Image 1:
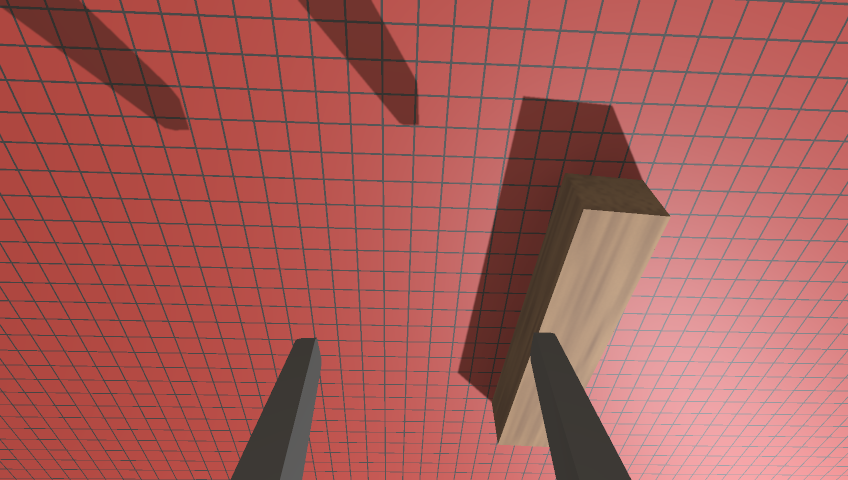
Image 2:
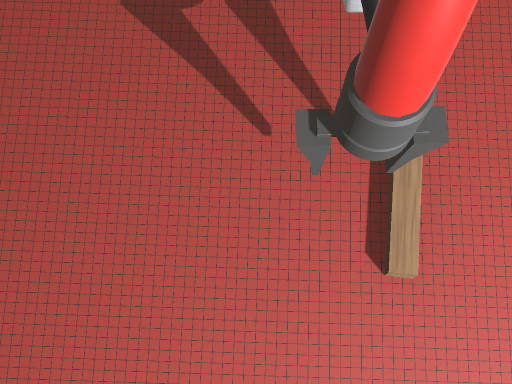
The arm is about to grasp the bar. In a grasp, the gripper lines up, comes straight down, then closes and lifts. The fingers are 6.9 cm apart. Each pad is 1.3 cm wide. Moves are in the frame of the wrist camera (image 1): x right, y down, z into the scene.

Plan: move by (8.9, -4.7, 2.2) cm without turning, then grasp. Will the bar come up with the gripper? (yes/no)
no
